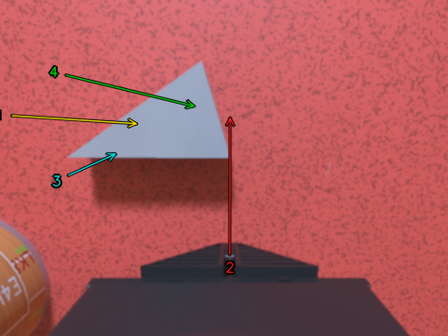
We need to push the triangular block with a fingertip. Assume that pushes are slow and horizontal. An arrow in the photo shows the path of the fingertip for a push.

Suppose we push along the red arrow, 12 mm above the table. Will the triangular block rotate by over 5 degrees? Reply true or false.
true
